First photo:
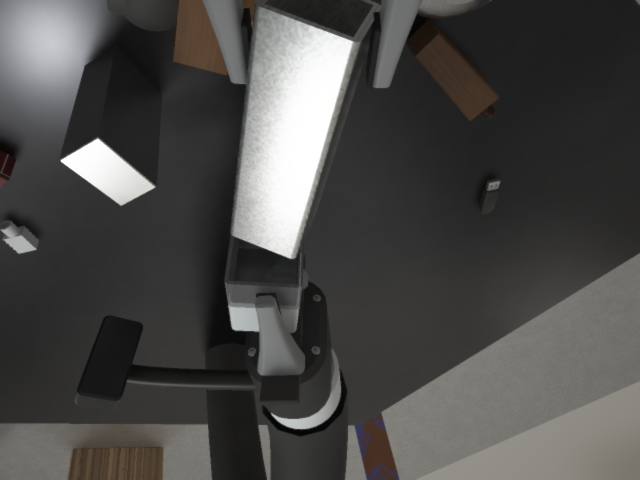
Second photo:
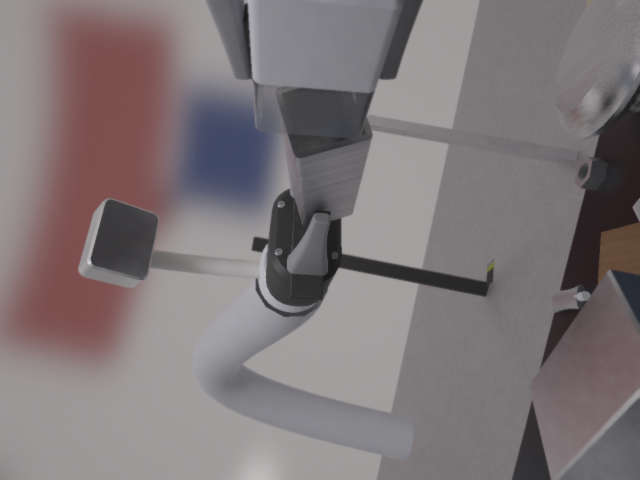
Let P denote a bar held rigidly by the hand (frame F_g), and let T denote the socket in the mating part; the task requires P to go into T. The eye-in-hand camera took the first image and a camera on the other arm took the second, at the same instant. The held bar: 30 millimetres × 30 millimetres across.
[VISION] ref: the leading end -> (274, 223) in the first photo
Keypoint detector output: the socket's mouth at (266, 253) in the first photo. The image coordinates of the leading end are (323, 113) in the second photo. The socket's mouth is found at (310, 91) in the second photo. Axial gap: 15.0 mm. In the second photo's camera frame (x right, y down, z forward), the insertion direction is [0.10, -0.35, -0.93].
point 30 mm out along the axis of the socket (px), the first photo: (266, 212)
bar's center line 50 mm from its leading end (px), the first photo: (294, 131)
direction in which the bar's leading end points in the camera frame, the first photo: [-0.22, 0.63, 0.75]
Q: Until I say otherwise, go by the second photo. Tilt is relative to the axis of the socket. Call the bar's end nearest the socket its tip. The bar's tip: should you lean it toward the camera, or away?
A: away
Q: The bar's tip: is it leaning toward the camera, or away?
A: toward
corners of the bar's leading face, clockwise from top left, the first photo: (256, 190), (316, 213), (294, 260), (228, 234)
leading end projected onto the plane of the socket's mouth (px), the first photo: (273, 242)
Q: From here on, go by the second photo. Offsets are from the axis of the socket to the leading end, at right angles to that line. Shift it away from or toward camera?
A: Toward
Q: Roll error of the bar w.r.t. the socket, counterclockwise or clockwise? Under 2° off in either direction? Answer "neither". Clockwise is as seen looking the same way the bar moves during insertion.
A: clockwise
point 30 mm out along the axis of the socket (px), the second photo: (304, 141)
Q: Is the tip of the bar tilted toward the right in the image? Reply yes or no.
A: no
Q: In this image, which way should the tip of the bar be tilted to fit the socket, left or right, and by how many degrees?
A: Right, 5 degrees
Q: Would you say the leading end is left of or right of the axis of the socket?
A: right
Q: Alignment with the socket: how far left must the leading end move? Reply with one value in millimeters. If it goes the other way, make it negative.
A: 5.8
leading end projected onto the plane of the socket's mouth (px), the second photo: (328, 86)
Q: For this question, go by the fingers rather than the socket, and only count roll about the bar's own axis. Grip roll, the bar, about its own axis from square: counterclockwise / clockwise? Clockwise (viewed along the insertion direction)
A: clockwise
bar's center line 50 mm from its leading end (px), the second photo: (322, 166)
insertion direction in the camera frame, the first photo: [-0.10, 0.57, 0.82]
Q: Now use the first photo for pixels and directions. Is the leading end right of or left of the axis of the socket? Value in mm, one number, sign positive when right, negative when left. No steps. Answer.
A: 3.4
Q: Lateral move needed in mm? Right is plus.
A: -3.4 mm
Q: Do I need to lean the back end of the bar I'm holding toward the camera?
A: Yes.
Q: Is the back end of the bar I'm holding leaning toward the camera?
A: No.
